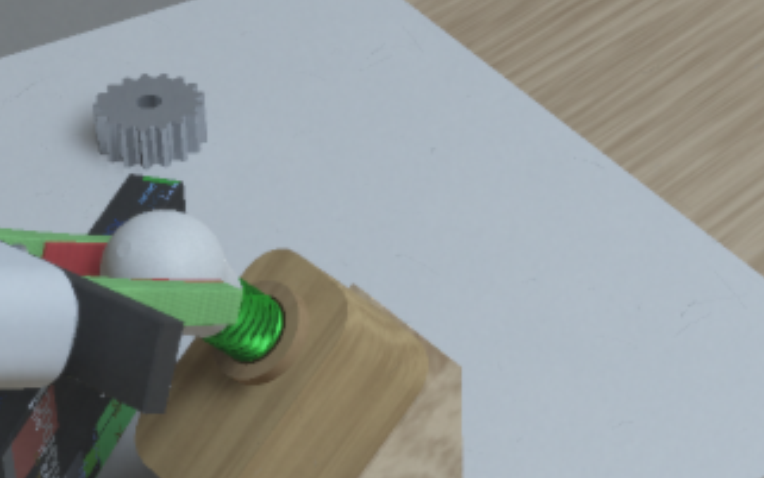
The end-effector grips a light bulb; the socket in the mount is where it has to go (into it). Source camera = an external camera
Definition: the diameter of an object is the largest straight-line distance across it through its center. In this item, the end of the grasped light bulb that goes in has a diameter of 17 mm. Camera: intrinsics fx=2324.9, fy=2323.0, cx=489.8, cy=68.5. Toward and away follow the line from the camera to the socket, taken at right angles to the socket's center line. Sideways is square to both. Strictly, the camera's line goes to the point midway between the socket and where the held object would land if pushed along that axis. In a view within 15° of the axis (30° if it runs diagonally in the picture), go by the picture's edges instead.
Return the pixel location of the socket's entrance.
(255, 329)
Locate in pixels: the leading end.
(255, 329)
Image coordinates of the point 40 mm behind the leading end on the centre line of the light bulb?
(150, 264)
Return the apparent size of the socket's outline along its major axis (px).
75 px
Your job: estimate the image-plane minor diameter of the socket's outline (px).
54 px
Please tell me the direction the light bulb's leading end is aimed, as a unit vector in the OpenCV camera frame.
[0.51, 0.45, 0.73]
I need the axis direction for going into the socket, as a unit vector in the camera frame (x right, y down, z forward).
[0.51, 0.45, 0.74]
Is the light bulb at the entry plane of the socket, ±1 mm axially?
yes
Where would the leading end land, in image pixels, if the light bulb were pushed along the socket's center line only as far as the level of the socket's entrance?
(255, 329)
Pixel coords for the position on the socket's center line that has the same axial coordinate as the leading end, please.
(254, 329)
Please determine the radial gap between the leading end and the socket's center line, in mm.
0.2 mm
